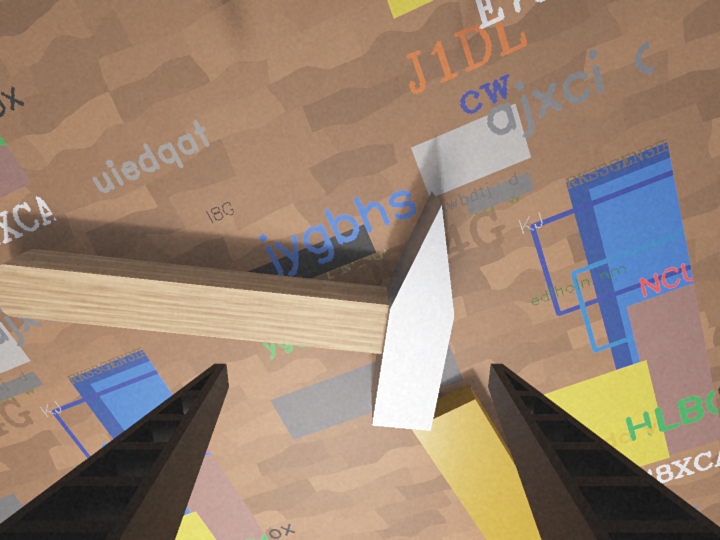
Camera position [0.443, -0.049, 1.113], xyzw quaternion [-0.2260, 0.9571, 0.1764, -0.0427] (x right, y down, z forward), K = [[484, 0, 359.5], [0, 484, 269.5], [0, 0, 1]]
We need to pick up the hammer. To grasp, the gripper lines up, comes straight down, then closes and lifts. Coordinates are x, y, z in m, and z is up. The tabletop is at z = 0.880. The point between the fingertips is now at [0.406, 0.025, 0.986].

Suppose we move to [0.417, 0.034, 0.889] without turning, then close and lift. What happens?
A finger hits the hammer on the way in.

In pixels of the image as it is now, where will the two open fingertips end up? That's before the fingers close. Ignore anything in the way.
[251, 271] and [412, 271]

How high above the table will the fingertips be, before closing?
0.009 m

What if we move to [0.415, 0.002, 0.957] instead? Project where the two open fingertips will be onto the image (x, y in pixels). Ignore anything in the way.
[250, 268] and [482, 269]

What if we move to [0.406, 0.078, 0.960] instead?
[195, 442] and [400, 442]

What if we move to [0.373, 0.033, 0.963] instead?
[321, 392] and [539, 392]

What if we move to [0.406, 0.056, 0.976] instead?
[202, 428] and [433, 428]

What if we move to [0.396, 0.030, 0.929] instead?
[280, 317] and [469, 317]

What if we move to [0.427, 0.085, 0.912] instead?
[182, 369] and [348, 369]

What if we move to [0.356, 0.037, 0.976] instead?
[357, 439] and [585, 439]

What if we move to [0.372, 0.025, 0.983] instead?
[329, 411] and [577, 411]
